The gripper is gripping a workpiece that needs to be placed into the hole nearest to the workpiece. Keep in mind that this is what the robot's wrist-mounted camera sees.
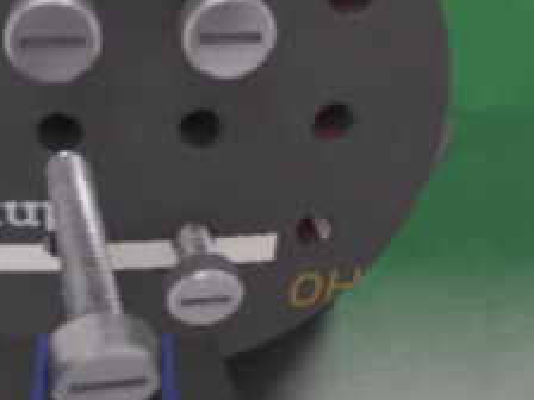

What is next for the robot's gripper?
Tilt the workpiece's tail end 6° to the left and 3° nearer to the camera, pivoting on its tip. Move the workpiece 1.7 mm to the left. Then push it straight in.

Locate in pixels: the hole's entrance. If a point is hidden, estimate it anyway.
(58, 135)

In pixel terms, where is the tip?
(67, 168)

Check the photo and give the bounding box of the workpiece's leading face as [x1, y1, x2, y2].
[46, 151, 88, 184]

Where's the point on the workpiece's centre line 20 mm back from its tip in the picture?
(80, 240)

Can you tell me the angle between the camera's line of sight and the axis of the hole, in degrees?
31

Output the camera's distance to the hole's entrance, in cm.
14.3 cm

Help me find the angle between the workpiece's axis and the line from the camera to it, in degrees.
37

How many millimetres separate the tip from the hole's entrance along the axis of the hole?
12.0 mm

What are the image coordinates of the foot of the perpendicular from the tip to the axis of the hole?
(58, 168)

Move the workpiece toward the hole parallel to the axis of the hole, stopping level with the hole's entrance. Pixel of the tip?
(67, 134)

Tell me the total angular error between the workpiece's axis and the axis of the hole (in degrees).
7

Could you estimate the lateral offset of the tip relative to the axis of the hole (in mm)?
1.7
